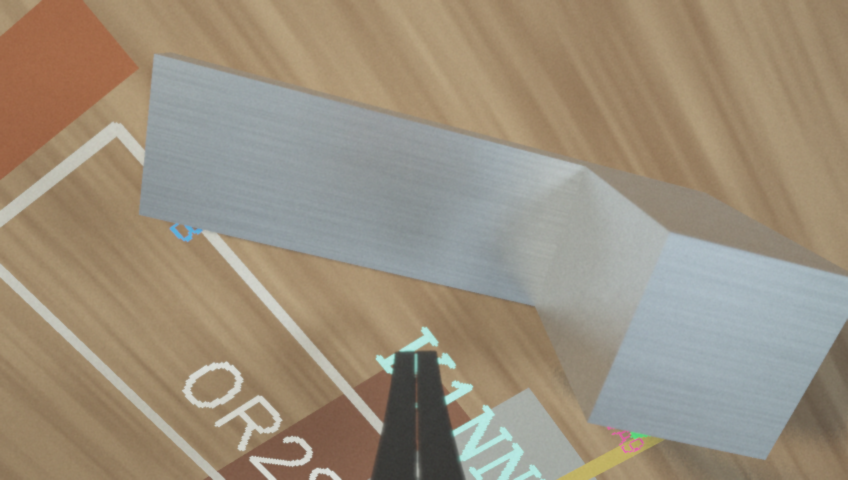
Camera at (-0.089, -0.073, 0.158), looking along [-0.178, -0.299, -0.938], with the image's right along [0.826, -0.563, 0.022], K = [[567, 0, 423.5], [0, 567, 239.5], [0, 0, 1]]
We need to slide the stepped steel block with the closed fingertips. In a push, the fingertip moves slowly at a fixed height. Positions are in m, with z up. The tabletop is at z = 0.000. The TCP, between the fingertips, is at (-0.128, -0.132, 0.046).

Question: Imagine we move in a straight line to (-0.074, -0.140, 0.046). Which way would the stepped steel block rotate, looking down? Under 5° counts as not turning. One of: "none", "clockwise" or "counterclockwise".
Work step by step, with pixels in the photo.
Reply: The push goes from (415, 360) to (643, 264).
In the photo, it goes mostly right.
The center of mass is at (556, 253). Projected to the push's height, it's at (582, 292).
The push's line passes through the center of mass.
Pushing right, through the center of mass, slides it with almost no turn.
Answer: none

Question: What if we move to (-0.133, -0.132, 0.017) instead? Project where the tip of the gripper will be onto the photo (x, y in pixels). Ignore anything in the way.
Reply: (398, 311)

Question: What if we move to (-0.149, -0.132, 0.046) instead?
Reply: (341, 404)

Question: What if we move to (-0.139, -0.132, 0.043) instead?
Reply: (375, 377)

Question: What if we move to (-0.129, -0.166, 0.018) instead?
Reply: (478, 390)
